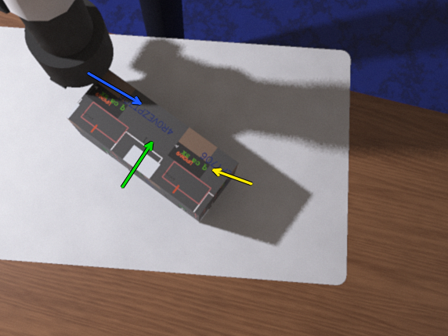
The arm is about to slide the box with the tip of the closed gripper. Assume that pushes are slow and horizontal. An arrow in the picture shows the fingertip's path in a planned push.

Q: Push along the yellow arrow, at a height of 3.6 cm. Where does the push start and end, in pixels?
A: From [251, 183] to [213, 170]

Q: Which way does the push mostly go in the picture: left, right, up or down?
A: left

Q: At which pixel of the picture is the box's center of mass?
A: [154, 148]

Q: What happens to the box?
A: It slides along with almost no turn.
